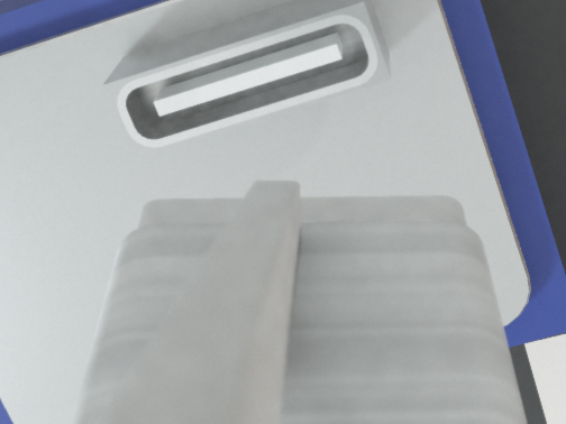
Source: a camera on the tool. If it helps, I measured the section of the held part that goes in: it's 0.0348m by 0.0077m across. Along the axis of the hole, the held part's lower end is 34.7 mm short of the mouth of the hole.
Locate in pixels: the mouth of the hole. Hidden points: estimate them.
[246, 82]

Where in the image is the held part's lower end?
[302, 224]

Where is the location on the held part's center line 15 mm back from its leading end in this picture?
[301, 325]

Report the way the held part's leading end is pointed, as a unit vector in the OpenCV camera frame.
[-0.03, -0.45, 0.89]

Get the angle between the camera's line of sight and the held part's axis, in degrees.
39

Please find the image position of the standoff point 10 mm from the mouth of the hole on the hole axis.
[237, 109]

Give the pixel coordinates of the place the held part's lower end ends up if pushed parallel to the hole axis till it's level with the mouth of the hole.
[318, 104]

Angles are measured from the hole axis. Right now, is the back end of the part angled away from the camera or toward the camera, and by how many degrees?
Away from the camera, 9 degrees

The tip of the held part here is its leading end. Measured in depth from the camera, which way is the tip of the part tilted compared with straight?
Toward the camera

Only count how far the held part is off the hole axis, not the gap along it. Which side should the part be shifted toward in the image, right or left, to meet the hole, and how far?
Left, 10.6 mm

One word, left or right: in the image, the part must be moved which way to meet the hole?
left

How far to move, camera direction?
0.8 mm toward the camera.

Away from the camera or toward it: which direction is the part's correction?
Toward the camera.

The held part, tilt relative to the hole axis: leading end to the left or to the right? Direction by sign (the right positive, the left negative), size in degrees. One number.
-5

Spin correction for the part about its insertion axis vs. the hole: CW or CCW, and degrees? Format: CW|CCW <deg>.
CCW 19

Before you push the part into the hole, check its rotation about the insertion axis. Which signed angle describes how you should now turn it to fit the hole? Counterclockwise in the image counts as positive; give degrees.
+19°
